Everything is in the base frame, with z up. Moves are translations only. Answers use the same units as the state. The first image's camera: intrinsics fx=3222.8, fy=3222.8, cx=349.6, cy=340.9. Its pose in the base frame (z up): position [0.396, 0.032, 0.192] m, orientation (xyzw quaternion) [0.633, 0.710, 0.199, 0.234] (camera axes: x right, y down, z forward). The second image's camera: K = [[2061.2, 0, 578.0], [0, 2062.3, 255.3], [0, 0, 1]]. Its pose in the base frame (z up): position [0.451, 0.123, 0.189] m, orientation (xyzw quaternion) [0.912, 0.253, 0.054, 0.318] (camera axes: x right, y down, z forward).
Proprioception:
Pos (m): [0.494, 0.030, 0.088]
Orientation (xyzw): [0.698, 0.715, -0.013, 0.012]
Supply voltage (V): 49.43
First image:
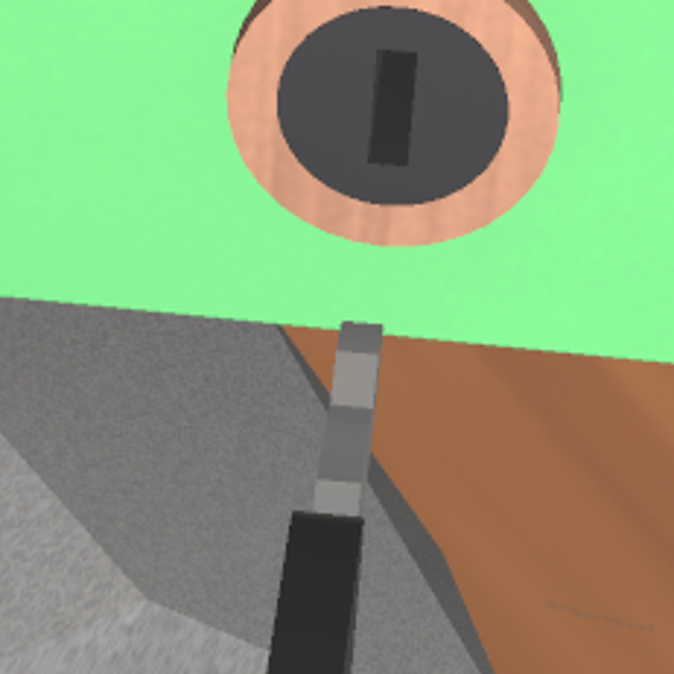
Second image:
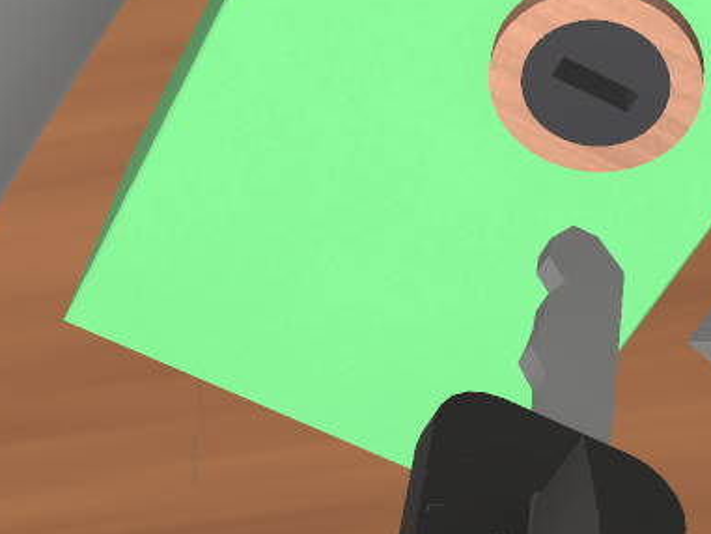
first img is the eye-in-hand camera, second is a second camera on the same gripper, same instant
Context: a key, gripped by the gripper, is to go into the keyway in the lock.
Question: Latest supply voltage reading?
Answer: 49.43 V
